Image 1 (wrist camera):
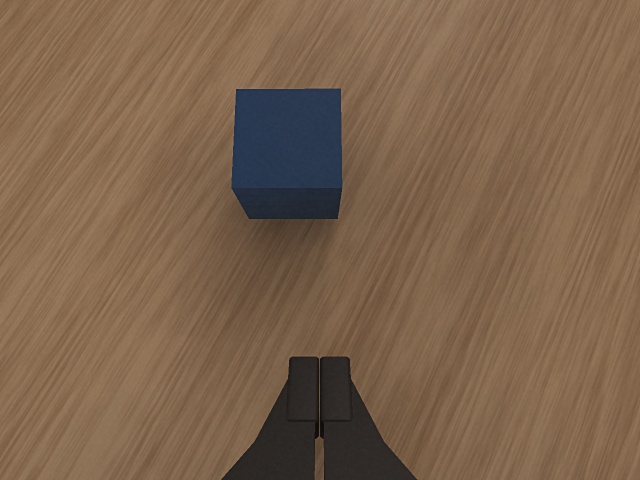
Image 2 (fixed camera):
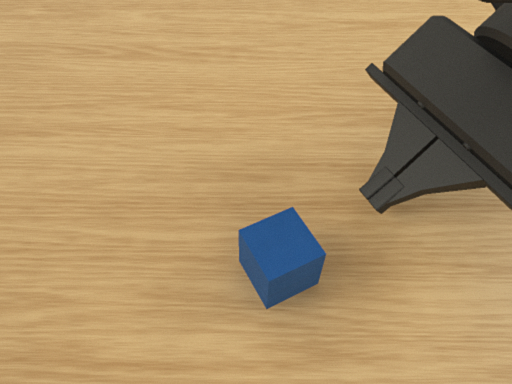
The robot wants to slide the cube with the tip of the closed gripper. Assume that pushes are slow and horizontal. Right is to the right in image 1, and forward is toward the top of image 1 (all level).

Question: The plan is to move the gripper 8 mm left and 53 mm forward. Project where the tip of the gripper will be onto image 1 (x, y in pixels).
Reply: (294, 194)

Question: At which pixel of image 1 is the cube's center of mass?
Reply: (291, 159)

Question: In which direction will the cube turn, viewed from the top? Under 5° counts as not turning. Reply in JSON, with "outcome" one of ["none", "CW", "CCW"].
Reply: {"outcome": "none"}
